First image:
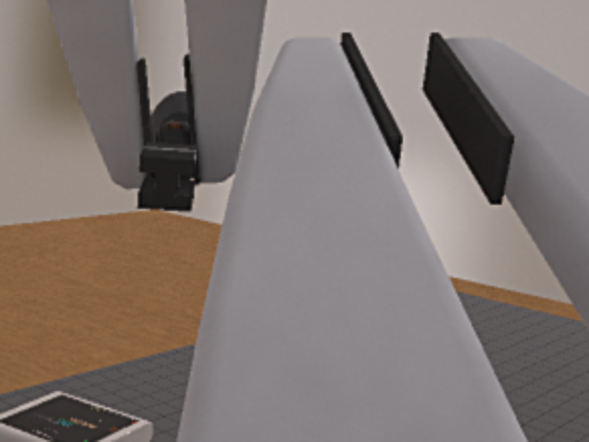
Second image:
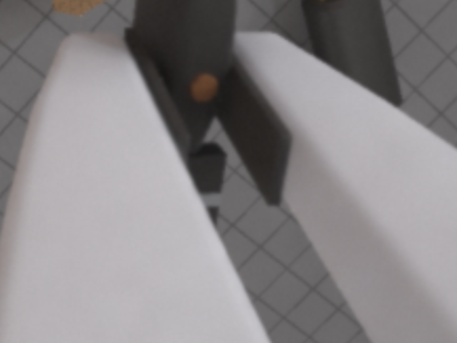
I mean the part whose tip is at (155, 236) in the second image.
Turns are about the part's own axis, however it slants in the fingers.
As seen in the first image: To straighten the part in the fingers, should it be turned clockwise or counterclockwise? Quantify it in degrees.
Counterclockwise, 8.1°
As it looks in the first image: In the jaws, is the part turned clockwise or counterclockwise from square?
Clockwise
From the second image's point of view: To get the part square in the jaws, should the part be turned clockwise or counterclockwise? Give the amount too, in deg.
Clockwise, 8.1°
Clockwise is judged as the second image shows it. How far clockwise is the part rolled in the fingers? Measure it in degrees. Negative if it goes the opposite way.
-8.1
